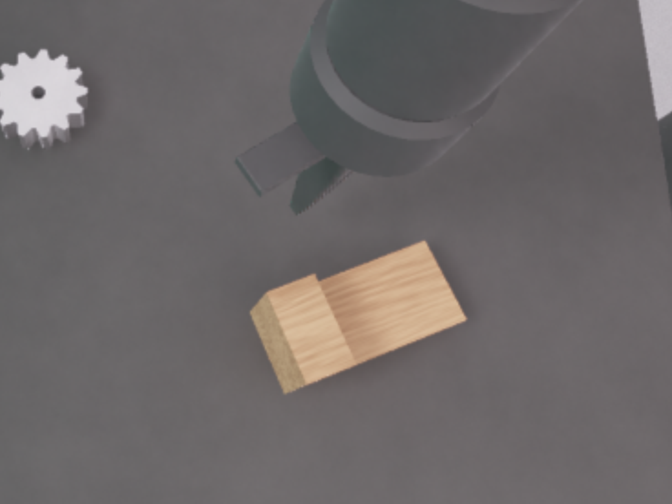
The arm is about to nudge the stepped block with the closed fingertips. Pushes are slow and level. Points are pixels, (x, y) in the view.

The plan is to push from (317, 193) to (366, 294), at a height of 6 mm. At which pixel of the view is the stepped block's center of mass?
(338, 321)

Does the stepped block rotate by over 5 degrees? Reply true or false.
true
